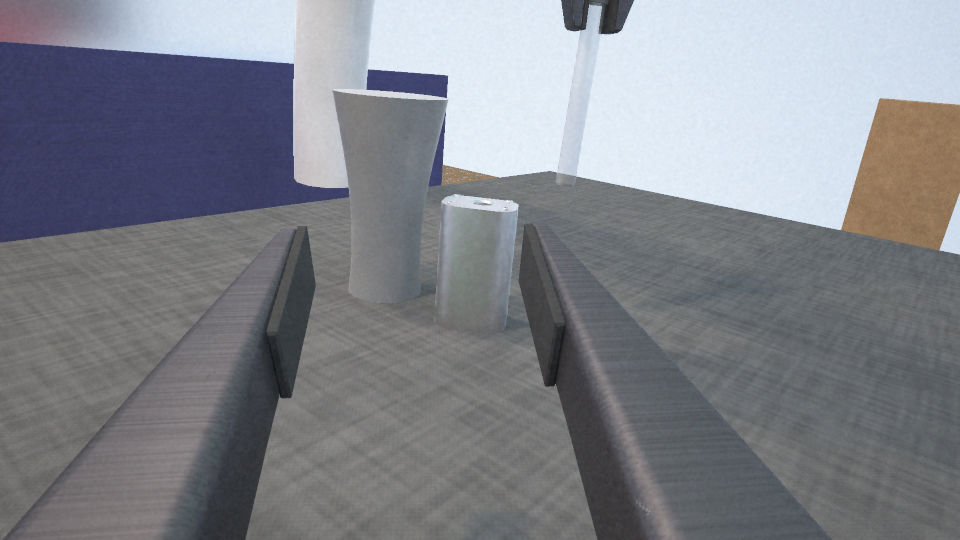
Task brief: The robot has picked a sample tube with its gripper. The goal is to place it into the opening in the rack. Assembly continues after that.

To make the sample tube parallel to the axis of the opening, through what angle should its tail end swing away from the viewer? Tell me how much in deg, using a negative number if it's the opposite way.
-1
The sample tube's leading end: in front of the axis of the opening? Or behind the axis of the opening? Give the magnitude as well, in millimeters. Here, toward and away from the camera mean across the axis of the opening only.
Unclear from this view: probably between 4.0 mm in front and 6.0 mm behind. I'd look again from closer, or from another side.
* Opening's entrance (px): (482, 202)
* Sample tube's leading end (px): (564, 184)
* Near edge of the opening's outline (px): (481, 204)
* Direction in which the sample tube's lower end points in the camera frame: [-0.12, 0.94, 0.31]
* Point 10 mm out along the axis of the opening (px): (484, 183)
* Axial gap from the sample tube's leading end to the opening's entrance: 13.8 mm
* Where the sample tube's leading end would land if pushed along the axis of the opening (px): (561, 211)
